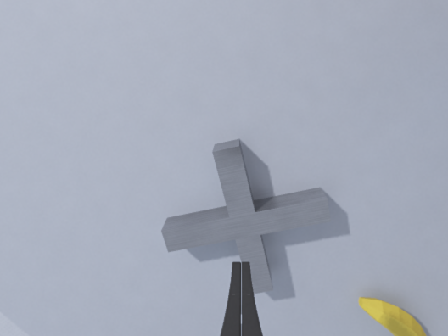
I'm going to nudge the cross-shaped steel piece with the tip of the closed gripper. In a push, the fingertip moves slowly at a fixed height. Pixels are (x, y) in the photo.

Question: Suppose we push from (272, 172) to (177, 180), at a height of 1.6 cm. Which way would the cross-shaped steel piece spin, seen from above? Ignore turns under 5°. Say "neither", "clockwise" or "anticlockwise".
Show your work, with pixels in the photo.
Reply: In the photo, it goes mostly left.
The center of mass is at (244, 219).
The push's line passes above the center of mass.
Pushing left, above the center of mass, turns it counterclockwise.
Answer: anticlockwise
